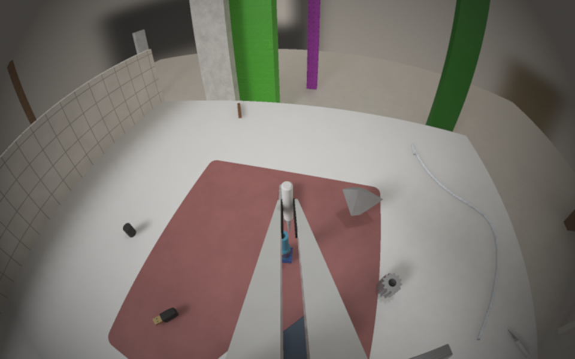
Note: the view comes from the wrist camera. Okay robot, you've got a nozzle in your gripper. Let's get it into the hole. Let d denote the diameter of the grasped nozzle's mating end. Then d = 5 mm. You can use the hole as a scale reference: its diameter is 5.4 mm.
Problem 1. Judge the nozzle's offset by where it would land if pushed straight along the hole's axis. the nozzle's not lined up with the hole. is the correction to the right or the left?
to the left

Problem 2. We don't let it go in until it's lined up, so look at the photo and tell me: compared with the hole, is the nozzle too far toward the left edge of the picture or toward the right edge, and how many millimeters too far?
Toward the right edge, 6 mm

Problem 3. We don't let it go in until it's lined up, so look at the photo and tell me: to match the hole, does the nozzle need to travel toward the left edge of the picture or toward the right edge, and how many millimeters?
Toward the left edge, 6 mm

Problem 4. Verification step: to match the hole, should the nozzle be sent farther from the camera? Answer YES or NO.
YES

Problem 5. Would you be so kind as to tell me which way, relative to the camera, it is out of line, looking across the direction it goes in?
Toward the camera
